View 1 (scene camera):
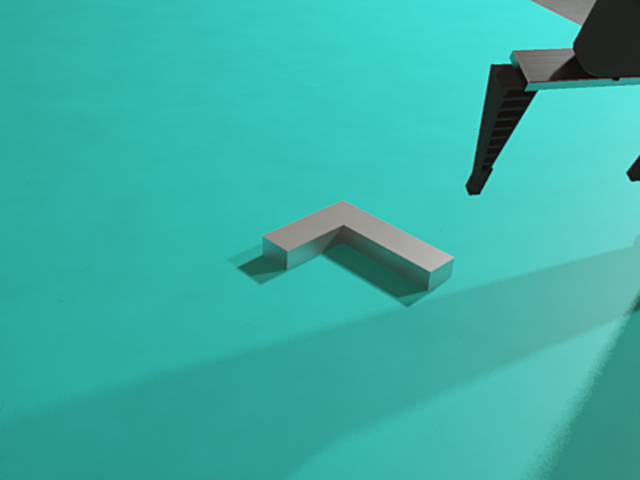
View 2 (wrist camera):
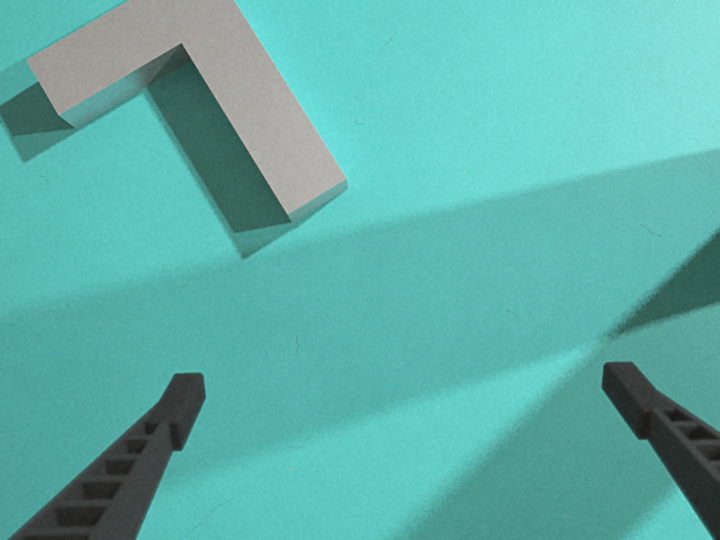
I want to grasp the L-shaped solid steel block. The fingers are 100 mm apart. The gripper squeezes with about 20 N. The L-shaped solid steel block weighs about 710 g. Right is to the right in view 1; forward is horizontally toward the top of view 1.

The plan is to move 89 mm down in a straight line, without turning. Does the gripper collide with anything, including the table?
No
